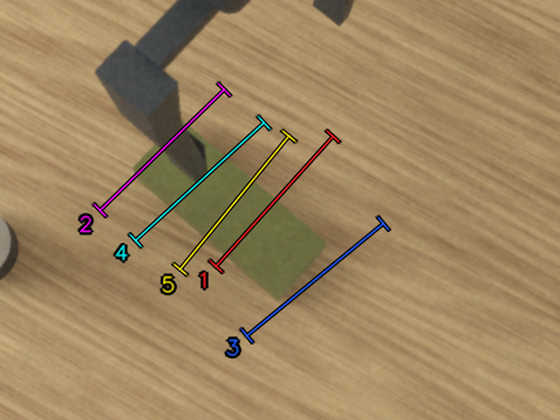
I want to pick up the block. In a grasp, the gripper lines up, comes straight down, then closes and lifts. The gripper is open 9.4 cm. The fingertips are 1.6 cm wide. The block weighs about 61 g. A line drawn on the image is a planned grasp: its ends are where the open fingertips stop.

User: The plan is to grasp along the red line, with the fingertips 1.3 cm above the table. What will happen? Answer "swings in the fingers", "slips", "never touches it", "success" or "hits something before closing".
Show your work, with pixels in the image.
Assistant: Open fingertips: (216, 266) and (332, 136)
Way in: clear.
The fingers overlap it by 0.6 cm from their tips.
Width at the pads: 3.8 cm
Once gripped, the pads press on it about 5° from head-on.
Weight: about 61 g
Center of mass: (229, 210), 1.5 cm horizontally from the middle of where it's gripped
The pads can hold that.
Answer: success
